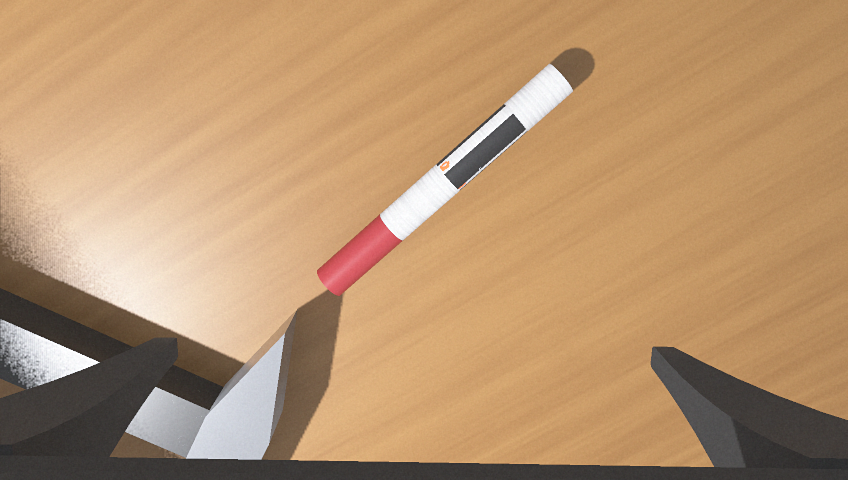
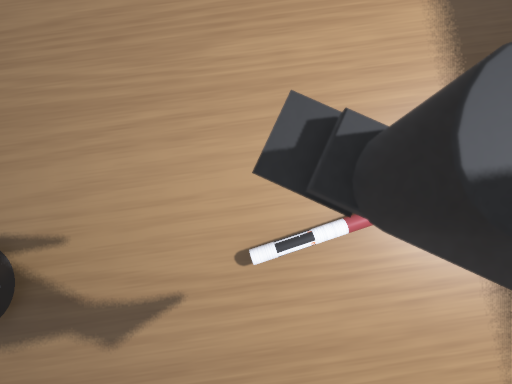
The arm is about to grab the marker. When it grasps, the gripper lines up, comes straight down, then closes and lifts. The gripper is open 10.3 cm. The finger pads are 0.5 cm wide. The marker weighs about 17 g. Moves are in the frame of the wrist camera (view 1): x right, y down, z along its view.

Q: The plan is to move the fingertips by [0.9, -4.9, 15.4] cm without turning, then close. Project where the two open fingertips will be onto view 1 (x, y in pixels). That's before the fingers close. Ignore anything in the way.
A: [325, 183] and [555, 187]

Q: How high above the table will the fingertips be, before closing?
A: 1.2 cm

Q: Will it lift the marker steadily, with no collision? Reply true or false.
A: false
